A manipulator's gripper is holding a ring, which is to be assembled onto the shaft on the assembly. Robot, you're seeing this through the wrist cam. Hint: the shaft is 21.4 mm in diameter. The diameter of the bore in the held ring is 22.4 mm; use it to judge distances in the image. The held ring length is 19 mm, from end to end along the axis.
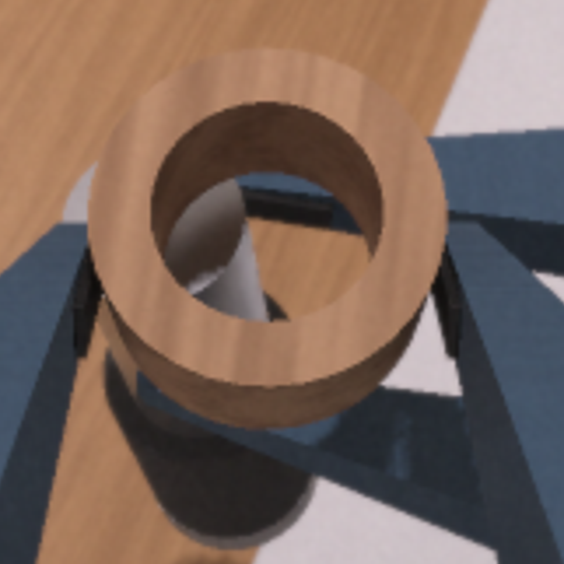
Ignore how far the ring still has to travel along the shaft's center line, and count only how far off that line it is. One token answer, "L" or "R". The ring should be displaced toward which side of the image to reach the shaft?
L
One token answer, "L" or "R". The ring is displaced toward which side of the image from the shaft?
R
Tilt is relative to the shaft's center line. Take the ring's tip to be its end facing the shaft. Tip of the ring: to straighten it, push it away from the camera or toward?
Toward
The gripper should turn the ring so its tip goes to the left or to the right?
So the tip goes to the right.
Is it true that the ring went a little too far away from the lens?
No
